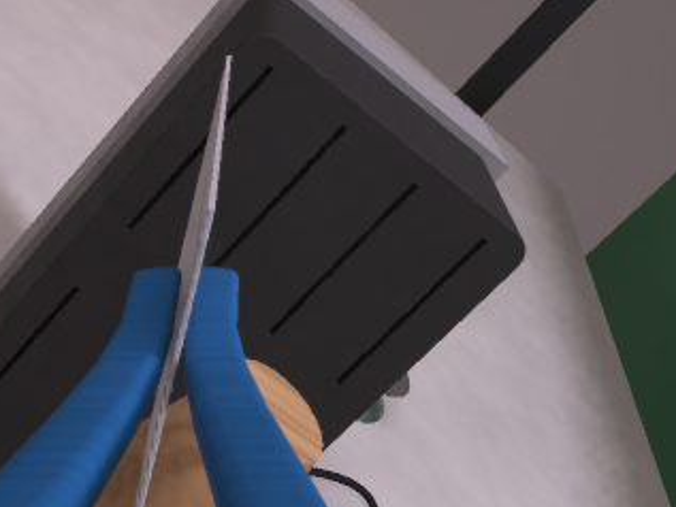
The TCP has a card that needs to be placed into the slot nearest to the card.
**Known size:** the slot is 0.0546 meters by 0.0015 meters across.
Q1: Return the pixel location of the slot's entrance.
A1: [197, 151]
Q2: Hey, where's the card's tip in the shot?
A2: [203, 167]
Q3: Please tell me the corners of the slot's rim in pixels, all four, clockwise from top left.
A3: [266, 68], [270, 72], [132, 229], [128, 225]
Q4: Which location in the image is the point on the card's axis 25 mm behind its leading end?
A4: [196, 211]
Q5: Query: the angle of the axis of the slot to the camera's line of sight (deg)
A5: 23
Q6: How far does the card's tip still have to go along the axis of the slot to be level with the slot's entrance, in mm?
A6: 10.6 mm
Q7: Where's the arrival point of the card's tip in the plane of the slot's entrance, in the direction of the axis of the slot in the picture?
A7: [207, 150]
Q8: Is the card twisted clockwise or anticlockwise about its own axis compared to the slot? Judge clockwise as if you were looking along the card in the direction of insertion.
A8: Anticlockwise
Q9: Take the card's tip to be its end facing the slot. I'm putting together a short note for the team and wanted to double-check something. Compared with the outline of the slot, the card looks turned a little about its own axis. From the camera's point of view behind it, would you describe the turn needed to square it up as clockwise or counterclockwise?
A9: Clockwise
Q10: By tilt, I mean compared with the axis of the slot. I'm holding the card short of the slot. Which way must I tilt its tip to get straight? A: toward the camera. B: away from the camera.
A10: A
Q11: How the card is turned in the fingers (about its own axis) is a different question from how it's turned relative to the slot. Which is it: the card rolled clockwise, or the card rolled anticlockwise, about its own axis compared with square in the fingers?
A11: Clockwise
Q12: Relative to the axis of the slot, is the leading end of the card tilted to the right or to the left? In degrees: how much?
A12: 2° left
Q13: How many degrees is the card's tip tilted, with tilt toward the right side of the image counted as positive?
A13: -2°
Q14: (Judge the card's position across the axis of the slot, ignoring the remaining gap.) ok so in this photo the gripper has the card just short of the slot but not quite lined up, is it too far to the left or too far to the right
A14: too far to the right
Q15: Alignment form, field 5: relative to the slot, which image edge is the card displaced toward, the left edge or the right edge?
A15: Right edge
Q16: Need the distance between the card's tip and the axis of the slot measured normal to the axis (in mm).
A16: 2.4
